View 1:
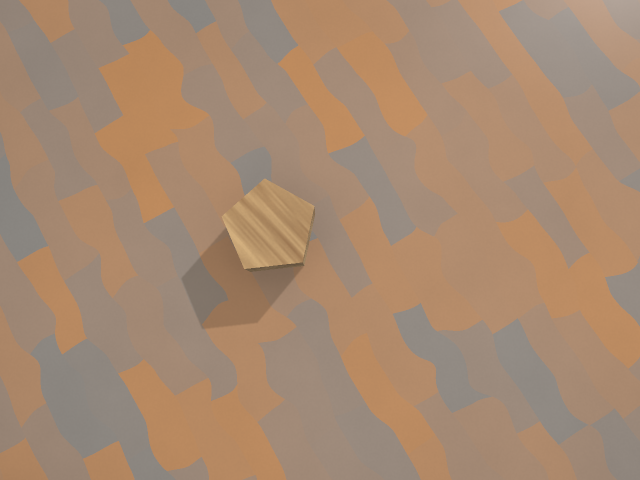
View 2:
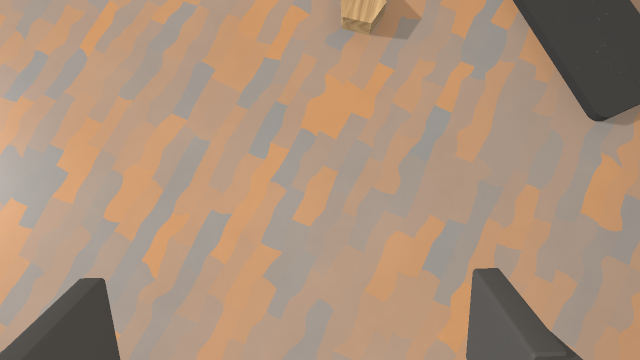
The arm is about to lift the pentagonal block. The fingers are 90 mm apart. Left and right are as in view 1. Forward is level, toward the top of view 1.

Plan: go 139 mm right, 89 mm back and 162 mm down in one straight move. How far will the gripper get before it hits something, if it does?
All the way
